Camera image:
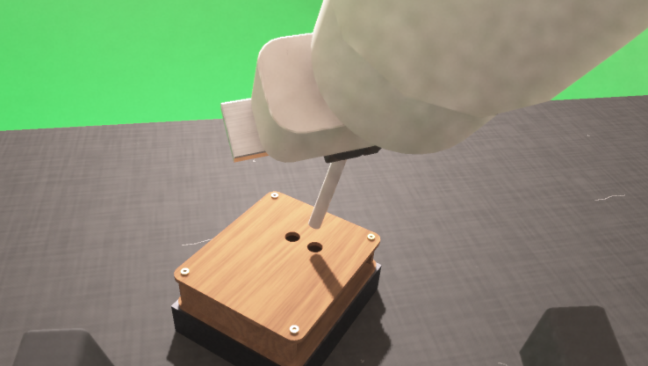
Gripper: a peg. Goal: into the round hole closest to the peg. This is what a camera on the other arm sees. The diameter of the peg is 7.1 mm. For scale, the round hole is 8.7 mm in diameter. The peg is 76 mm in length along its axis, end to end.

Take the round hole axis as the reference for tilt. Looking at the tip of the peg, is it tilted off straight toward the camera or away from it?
Toward
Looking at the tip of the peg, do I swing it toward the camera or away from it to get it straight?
Away
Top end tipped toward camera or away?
away
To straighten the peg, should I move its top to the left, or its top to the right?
Top to the left
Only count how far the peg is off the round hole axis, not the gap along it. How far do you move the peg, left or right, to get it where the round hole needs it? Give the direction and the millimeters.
1 mm right
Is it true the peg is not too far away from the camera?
No
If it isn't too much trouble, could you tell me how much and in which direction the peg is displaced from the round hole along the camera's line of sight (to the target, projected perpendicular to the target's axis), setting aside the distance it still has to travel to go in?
3 mm away from the camera
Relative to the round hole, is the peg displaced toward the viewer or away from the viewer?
Away from the viewer
